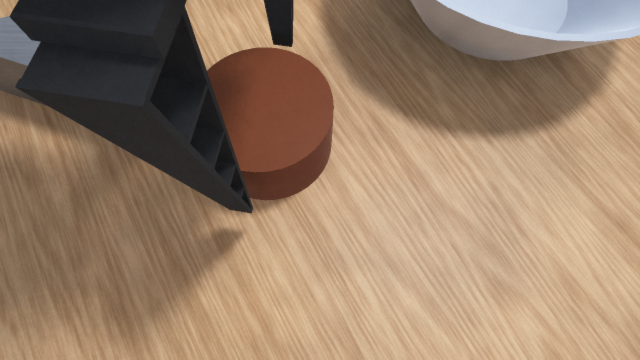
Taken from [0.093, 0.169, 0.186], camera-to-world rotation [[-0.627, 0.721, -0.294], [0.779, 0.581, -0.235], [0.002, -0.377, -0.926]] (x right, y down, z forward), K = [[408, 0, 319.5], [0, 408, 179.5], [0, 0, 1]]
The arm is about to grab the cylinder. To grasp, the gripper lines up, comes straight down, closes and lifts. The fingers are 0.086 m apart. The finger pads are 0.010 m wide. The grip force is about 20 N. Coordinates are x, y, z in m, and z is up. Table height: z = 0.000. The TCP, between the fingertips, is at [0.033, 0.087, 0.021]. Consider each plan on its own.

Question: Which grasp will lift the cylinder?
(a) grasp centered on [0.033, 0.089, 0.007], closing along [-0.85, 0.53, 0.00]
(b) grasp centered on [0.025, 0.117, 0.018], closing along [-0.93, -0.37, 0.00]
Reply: (a)
